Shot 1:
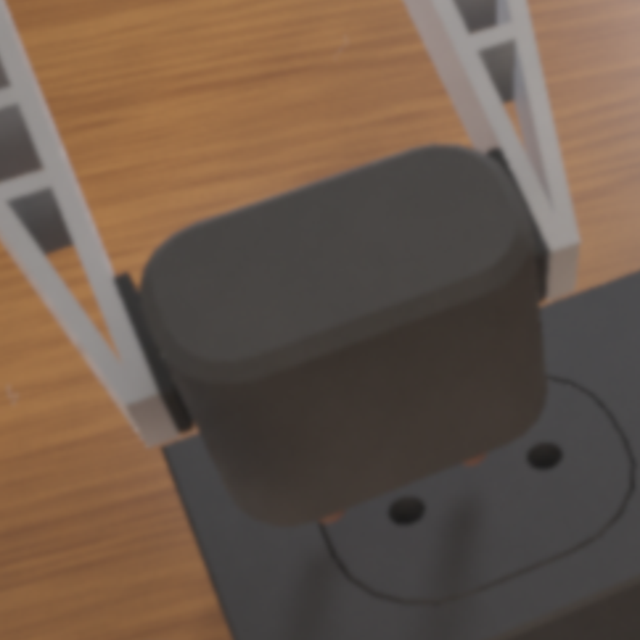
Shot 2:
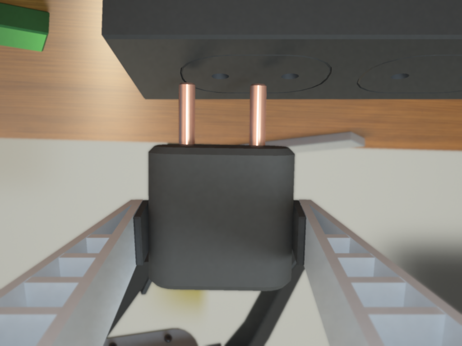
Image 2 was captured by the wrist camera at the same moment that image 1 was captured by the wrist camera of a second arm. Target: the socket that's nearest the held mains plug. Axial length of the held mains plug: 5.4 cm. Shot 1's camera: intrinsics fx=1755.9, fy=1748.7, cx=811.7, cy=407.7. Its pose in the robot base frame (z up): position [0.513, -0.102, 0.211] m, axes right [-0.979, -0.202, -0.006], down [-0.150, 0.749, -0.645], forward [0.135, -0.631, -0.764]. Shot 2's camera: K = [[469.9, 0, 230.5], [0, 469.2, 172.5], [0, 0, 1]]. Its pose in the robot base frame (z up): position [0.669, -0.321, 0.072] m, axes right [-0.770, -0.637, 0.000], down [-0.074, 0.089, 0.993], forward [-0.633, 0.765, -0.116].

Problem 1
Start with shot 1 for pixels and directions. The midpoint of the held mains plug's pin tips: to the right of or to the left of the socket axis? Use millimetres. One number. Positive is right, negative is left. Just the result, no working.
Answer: -9

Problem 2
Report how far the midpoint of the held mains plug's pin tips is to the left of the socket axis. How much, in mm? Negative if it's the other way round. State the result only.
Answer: +9

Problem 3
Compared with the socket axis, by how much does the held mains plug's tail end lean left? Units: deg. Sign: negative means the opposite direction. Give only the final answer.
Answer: -1

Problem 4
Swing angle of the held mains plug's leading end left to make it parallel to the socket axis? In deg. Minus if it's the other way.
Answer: -1

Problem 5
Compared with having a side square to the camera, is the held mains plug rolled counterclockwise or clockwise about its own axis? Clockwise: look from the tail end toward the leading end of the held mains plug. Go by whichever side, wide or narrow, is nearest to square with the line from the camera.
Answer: Counterclockwise

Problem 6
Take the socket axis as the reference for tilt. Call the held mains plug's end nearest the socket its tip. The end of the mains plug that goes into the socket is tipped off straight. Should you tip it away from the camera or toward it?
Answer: toward

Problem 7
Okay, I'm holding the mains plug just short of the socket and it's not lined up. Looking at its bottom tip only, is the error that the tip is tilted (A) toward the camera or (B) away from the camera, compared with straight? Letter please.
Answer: B
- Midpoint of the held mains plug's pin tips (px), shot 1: (400, 480)
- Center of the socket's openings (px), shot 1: (476, 483)
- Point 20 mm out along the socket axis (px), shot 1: (451, 382)
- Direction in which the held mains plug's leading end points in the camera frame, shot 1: [-0.09, 0.47, 0.88]
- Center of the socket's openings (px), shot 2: (255, 76)
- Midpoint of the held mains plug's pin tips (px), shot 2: (222, 83)
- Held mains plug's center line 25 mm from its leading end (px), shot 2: (221, 176)
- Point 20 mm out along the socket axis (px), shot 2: (255, 148)
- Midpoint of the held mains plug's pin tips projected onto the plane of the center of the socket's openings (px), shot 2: (222, 73)
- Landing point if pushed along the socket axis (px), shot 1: (404, 493)

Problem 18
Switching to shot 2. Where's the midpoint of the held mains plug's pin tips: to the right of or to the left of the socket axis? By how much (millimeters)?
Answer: 9 mm left

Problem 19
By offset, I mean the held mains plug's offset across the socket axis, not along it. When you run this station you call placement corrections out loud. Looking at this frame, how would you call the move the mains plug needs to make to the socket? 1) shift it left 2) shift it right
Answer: 2
